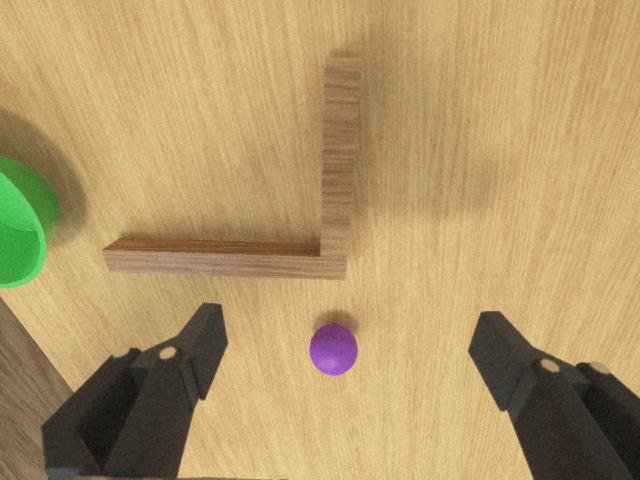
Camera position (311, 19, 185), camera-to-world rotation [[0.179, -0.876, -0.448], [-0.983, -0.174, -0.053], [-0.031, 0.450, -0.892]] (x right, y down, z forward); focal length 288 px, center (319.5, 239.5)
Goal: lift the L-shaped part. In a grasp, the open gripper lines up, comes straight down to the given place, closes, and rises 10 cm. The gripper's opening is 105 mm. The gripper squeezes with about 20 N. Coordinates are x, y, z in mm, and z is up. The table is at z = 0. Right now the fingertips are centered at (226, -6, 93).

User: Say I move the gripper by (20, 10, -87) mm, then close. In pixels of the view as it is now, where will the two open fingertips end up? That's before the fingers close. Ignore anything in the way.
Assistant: (253, 206) and (412, 209)

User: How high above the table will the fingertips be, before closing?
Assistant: 6 mm

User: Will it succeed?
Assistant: Yes

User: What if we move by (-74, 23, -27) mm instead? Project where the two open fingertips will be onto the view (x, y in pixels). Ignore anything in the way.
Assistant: (197, 375) and (367, 381)
